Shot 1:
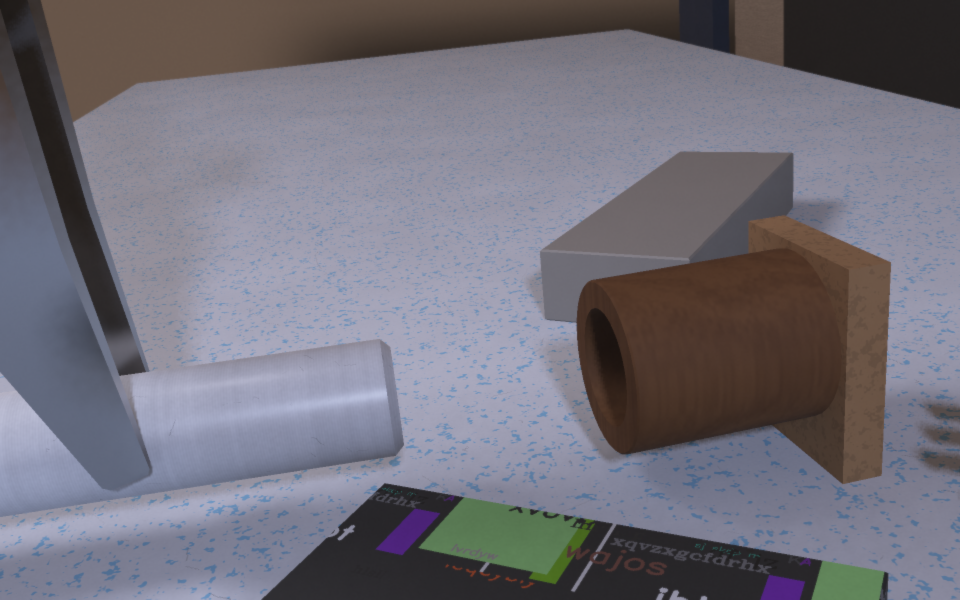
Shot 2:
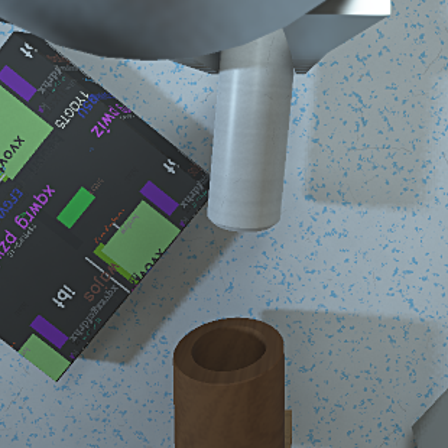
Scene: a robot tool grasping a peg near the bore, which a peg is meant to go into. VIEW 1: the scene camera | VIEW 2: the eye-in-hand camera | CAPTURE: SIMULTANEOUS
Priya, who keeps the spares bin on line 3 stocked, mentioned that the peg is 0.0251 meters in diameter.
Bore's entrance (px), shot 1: [604, 367]
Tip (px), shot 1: [397, 395]
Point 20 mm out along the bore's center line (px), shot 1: [515, 384]
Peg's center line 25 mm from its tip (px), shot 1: [279, 413]
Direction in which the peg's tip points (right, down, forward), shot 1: [0.99, -0.14, 0.10]
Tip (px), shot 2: [243, 221]
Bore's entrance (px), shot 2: [229, 346]
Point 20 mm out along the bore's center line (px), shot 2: [229, 291]
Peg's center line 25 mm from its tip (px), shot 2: [250, 149]
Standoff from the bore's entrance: 44.9 mm
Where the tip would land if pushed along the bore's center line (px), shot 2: [244, 346]
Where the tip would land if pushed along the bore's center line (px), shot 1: [596, 358]

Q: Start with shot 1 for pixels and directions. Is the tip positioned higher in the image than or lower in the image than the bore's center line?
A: Higher

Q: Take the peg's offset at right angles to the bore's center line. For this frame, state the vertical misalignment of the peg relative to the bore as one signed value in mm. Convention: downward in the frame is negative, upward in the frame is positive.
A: +2.2 mm

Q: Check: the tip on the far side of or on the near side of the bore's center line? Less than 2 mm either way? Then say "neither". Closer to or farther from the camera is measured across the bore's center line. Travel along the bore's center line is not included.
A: Far side

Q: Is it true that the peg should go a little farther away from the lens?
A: No

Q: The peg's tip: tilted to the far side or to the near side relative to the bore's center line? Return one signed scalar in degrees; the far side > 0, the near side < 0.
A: -5.0

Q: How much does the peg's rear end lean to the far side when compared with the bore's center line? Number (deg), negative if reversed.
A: 5.0

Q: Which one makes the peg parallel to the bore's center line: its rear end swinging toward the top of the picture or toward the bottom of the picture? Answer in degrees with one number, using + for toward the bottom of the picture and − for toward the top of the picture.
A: 2.1

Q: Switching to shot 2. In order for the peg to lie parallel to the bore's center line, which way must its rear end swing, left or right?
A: Left
